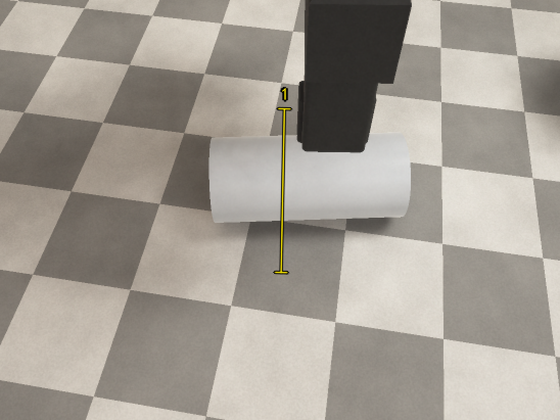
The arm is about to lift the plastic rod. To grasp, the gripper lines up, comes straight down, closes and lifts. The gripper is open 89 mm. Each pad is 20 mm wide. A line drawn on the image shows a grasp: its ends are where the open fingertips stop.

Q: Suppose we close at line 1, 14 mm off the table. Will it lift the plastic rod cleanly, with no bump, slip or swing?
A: Yes.
